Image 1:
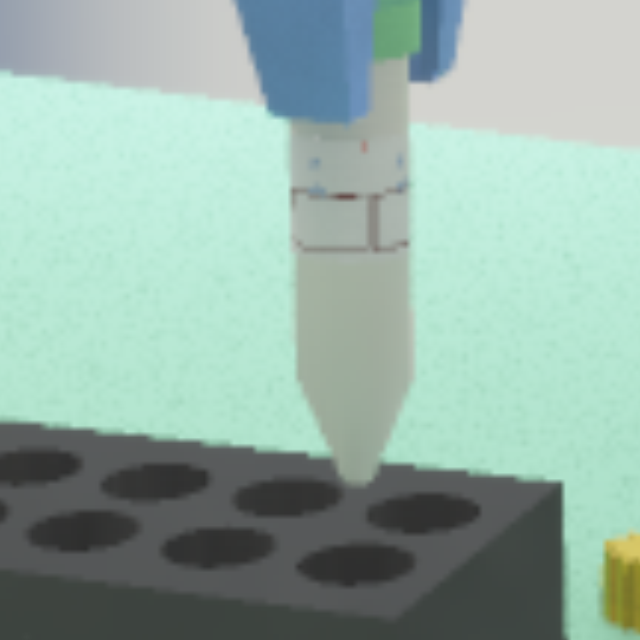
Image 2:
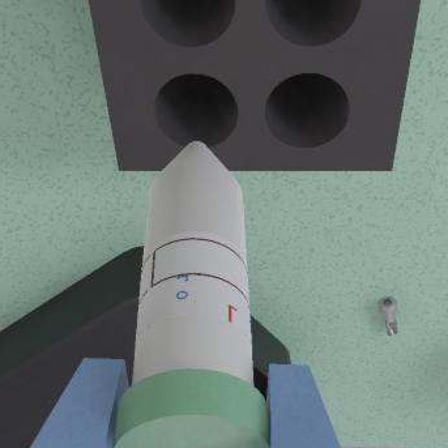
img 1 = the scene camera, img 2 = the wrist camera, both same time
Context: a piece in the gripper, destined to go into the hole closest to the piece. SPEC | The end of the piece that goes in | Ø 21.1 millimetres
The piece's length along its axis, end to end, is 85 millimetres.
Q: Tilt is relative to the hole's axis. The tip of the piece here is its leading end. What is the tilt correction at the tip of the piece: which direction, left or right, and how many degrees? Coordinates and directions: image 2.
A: Right, 3°
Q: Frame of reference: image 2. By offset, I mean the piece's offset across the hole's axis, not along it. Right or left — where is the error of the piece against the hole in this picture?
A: Right
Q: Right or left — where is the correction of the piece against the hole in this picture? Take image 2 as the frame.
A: Left
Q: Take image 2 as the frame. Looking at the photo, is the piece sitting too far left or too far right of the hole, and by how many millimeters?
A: Too far right, 1.2 mm
